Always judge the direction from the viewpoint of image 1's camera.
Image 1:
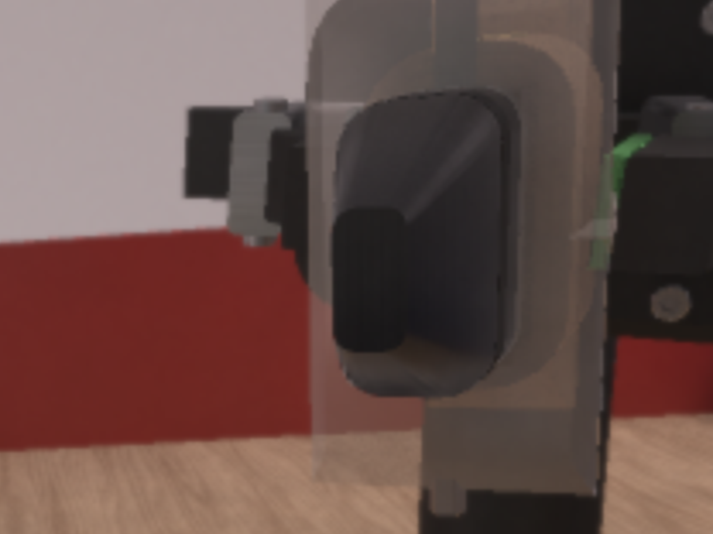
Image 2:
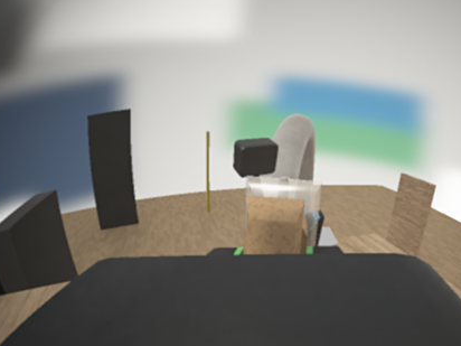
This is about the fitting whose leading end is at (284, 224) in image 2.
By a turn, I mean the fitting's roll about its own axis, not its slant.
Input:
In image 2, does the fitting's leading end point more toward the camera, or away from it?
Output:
away
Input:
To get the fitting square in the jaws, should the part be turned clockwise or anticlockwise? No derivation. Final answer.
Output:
clockwise
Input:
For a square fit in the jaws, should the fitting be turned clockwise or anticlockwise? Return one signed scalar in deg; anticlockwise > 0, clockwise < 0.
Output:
-6
